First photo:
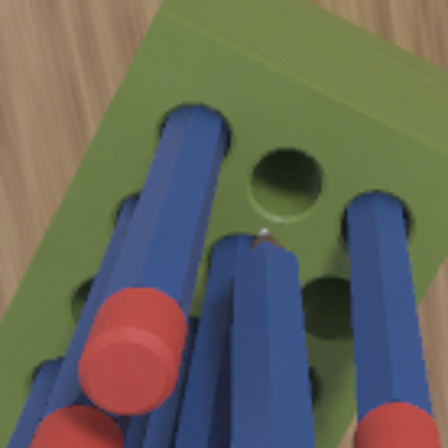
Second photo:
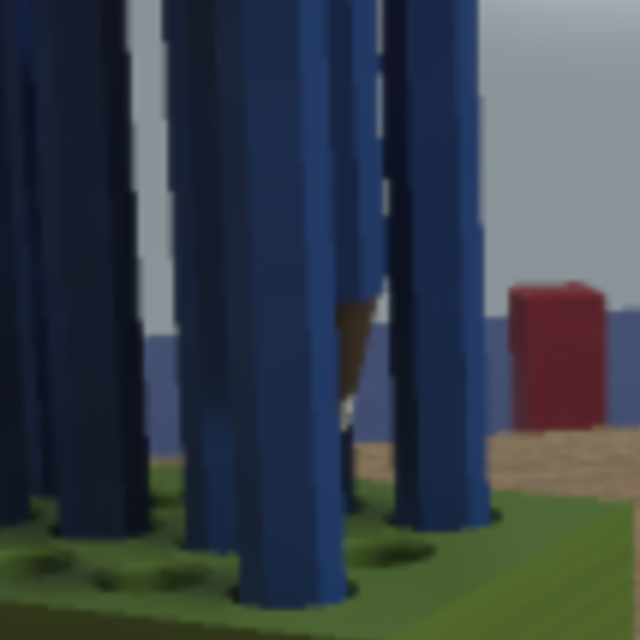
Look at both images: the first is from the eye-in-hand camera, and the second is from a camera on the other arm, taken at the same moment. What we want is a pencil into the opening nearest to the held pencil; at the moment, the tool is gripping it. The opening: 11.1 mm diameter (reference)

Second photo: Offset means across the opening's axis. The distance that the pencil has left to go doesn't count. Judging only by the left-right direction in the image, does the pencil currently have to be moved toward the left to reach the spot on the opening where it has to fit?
No

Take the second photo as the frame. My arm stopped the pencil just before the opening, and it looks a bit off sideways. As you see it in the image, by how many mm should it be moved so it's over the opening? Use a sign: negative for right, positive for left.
-2 mm

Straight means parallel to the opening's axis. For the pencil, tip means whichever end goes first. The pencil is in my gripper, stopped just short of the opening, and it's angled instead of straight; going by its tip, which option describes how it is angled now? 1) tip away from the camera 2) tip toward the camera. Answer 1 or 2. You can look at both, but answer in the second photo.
1

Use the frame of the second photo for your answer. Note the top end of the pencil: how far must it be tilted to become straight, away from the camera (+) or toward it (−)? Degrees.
4°

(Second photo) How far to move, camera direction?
3 mm toward the camera.

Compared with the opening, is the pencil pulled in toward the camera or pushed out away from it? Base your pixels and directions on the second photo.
Pushed out

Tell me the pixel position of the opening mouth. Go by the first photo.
(286, 185)

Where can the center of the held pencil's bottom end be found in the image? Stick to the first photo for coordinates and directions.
(264, 232)

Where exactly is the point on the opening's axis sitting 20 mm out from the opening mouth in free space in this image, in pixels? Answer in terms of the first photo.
(281, 239)

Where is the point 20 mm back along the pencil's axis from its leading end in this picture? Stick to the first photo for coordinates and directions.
(267, 297)

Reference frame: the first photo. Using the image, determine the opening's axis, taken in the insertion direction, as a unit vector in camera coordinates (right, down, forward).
[-0.07, -0.24, 0.97]

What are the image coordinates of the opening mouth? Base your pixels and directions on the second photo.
(371, 552)

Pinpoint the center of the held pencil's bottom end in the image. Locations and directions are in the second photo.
(342, 429)

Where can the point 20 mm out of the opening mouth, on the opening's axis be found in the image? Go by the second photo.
(364, 350)

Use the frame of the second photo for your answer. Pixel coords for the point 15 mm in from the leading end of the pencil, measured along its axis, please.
(335, 279)

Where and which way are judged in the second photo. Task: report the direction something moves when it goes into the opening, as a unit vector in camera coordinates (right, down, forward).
[0.02, 0.97, 0.26]

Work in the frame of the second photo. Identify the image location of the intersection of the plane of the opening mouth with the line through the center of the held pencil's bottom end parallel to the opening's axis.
(346, 546)

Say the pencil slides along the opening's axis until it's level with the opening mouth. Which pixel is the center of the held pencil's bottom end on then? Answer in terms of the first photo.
(268, 200)
